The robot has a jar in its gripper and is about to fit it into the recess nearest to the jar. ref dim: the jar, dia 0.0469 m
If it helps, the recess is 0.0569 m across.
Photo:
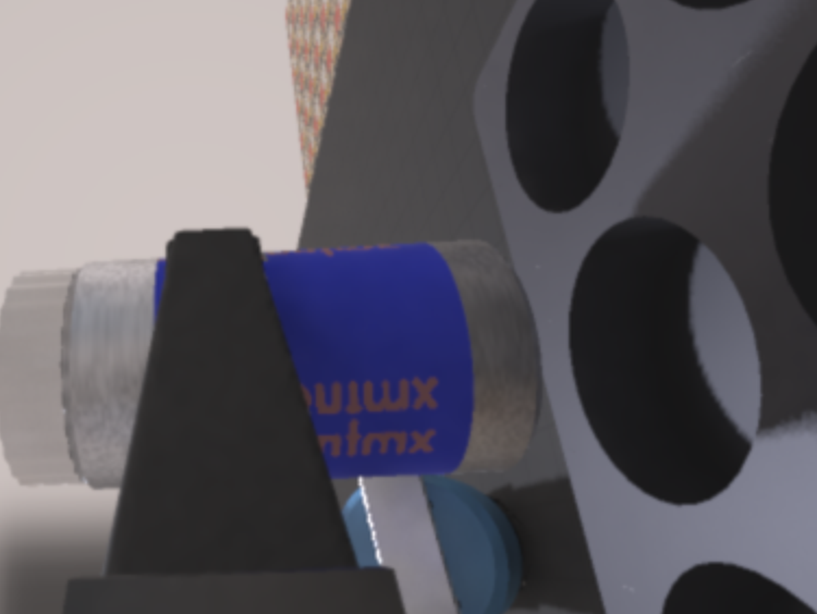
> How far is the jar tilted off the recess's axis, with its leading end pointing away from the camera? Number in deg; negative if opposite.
0
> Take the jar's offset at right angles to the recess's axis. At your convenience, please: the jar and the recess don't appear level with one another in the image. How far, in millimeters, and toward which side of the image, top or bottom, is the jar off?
Toward the top, 2.2 mm
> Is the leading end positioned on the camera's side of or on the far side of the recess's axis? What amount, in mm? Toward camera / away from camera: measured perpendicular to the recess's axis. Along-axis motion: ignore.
Far side, 2.0 mm
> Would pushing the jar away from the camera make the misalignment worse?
Yes
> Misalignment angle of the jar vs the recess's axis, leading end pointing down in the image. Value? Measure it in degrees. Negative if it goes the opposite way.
0
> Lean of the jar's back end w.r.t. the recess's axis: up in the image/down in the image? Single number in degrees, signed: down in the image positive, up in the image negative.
0
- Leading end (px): x=490, y=352
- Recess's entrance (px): x=644, y=356
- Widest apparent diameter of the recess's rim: 294 px
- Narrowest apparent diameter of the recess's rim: 184 px
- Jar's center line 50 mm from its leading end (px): x=248, y=364
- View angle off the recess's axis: 58°
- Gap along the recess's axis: 29.5 mm
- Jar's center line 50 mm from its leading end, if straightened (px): x=248, y=363
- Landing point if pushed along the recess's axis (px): x=636, y=346
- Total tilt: 0°
